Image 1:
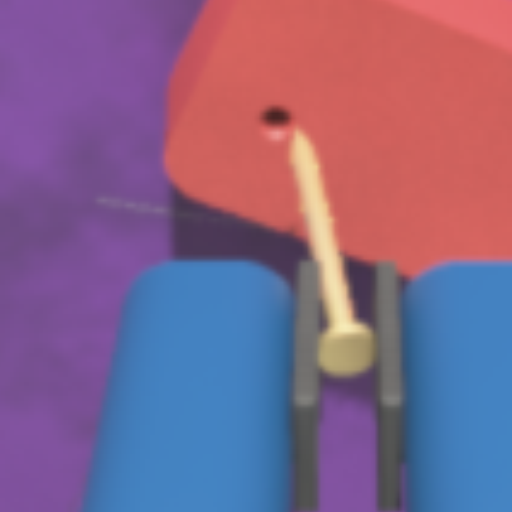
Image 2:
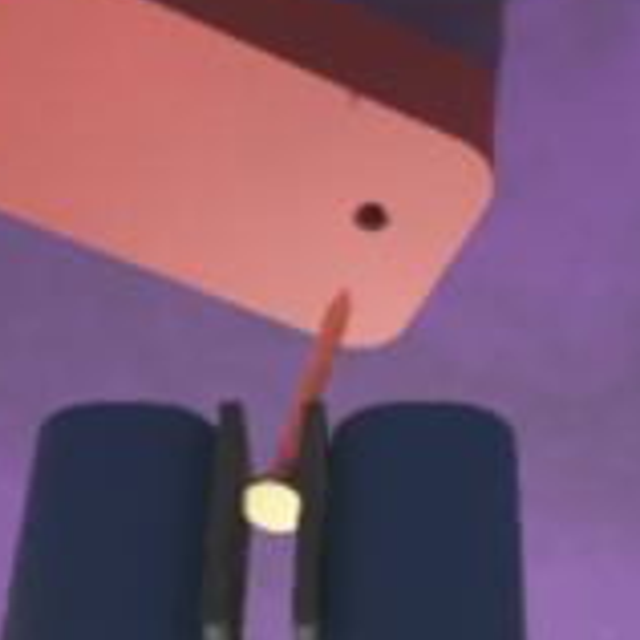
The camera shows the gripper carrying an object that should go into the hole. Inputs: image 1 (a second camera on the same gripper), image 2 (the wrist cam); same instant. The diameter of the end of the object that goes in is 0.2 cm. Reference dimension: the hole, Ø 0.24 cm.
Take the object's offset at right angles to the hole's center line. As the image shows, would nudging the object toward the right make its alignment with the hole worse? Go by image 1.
Yes
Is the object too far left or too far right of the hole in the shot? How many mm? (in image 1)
Right, 1.7 mm
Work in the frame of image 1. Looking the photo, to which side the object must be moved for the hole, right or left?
Left
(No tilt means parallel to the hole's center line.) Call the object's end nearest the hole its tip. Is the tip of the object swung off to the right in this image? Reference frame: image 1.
No.
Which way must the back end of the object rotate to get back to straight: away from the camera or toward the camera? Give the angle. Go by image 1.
Toward the camera, 7°
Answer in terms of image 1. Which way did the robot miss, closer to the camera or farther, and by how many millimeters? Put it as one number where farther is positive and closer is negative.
-2.8 mm
